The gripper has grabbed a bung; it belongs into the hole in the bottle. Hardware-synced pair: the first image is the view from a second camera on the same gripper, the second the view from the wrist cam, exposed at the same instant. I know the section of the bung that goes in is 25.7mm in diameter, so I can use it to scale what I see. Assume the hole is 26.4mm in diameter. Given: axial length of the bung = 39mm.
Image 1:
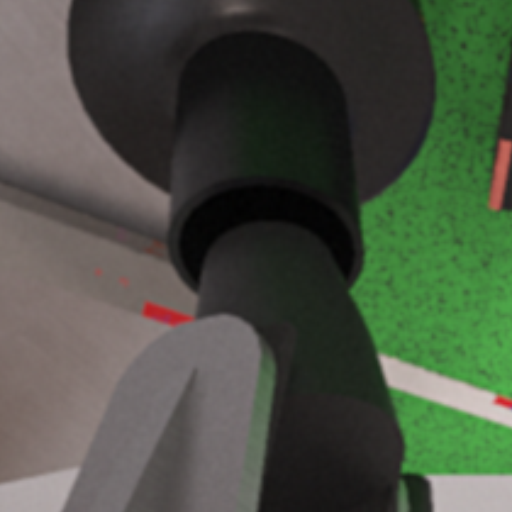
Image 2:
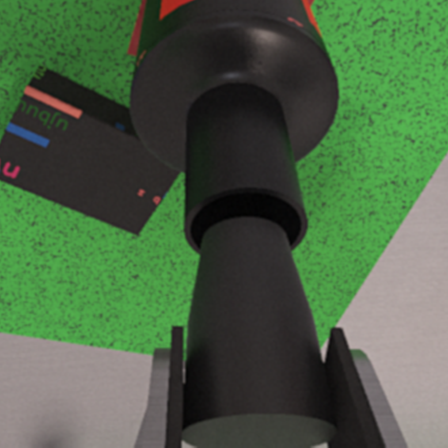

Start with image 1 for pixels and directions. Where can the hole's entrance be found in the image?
(269, 253)
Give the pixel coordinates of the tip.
(270, 272)
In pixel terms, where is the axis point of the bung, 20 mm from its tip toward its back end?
(285, 362)
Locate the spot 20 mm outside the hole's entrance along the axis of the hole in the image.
(272, 346)
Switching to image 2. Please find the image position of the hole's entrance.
(245, 230)
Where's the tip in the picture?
(244, 241)
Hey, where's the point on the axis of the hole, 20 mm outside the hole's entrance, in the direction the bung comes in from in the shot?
(253, 308)
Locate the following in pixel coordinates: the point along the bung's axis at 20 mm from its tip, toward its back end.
(250, 327)
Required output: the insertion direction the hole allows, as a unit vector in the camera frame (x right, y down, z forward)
[-0.01, -0.64, 0.77]
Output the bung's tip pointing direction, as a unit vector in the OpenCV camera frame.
[0.00, -0.71, 0.71]
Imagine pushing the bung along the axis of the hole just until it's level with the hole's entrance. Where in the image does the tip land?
(243, 229)
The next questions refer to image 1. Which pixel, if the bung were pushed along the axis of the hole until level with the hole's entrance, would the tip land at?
(270, 257)
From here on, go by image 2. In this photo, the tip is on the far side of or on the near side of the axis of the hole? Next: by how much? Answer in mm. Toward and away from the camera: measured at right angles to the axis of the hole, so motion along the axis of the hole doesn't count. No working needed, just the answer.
0.4 mm to the near side
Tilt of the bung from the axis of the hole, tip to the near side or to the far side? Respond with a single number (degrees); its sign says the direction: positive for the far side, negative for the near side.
-5
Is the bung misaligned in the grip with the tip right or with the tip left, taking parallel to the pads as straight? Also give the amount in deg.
0 degrees
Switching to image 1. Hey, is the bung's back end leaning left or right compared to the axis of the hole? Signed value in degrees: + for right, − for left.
5
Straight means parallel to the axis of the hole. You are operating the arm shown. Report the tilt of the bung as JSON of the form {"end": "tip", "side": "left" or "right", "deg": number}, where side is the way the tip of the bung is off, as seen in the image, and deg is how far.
{"end": "tip", "side": "left", "deg": 5}
